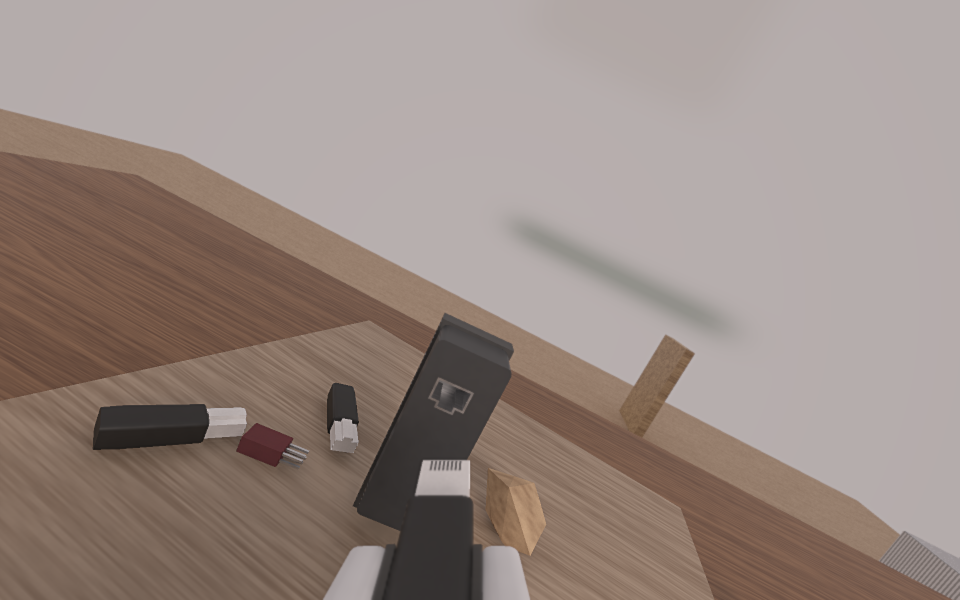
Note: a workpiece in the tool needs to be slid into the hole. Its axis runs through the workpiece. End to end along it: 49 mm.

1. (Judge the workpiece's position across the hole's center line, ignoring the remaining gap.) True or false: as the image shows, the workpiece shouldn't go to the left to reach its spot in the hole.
False
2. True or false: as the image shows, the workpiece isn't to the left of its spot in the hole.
True
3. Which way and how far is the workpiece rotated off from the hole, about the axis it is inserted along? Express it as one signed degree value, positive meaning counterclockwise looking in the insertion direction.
+26°
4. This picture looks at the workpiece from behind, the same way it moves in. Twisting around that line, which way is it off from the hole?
Counterclockwise.
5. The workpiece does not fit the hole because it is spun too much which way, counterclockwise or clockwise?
counterclockwise
